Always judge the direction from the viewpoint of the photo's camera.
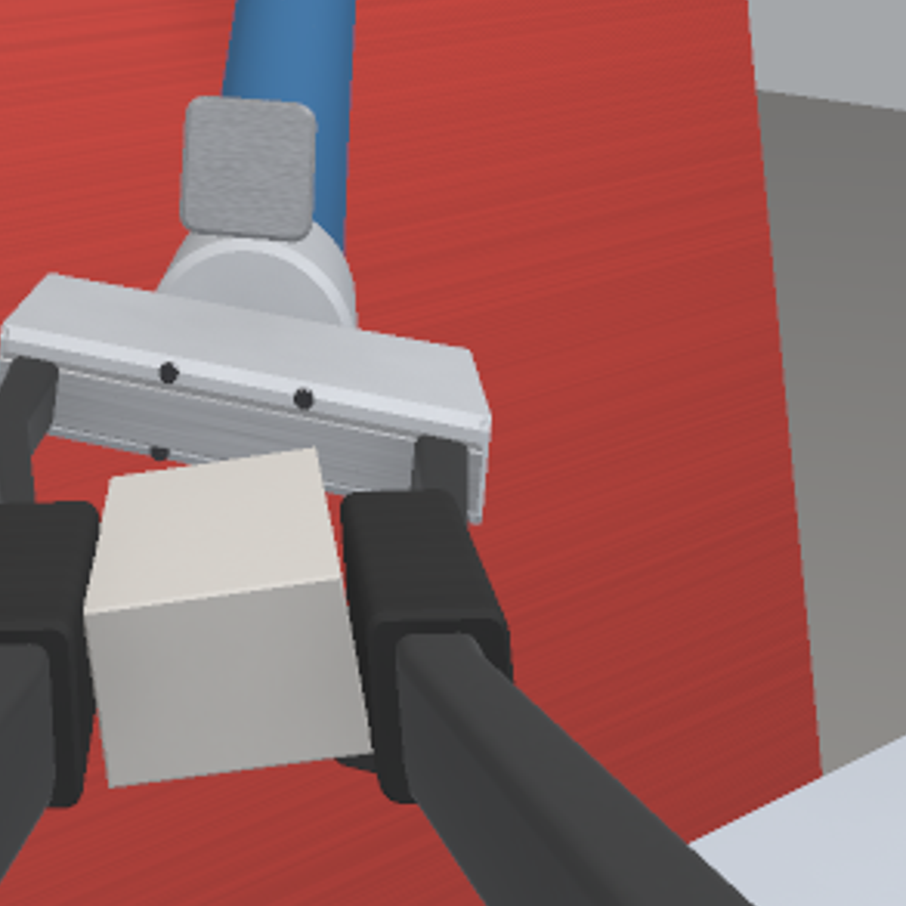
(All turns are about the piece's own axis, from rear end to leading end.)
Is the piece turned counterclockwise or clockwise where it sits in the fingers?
counterclockwise
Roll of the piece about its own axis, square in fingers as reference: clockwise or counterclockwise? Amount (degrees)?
counterclockwise, 6.0°
